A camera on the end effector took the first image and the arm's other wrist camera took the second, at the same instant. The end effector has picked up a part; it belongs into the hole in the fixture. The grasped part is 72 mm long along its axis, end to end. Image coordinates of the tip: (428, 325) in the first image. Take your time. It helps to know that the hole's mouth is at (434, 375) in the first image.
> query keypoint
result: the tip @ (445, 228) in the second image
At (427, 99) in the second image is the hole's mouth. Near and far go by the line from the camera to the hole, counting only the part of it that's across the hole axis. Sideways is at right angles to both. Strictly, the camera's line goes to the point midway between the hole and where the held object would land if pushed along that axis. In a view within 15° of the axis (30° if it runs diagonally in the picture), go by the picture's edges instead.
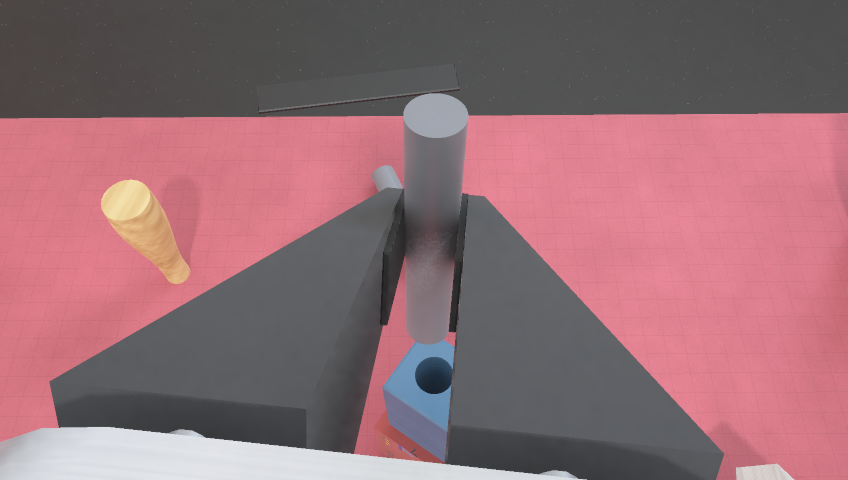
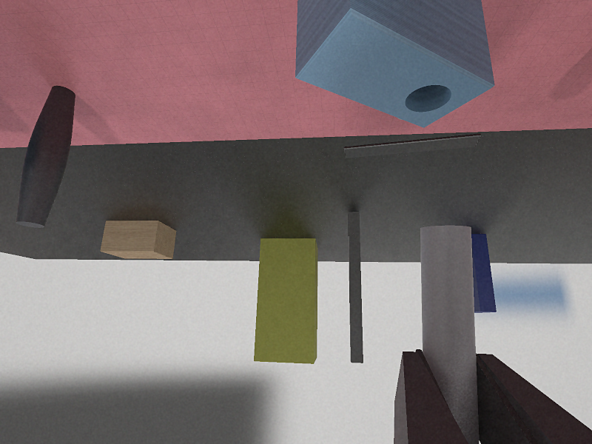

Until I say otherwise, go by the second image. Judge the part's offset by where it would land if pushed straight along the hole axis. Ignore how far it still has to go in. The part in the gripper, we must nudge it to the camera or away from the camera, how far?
To the camera, 3 mm.
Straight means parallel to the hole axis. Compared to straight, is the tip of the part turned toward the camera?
Yes
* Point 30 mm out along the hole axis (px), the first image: (435, 339)
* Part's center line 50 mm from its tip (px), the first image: (432, 197)
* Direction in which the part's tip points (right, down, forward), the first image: [-0.01, 0.61, 0.80]
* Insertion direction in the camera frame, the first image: [0.00, 0.48, 0.88]
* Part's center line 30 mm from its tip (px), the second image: (448, 356)
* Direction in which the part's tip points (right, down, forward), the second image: [0.03, -0.99, 0.13]
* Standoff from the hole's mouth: 35 mm
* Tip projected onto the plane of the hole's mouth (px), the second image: (432, 103)
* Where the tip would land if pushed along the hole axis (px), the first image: (427, 368)
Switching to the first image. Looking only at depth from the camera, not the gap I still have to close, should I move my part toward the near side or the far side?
Toward the near side.
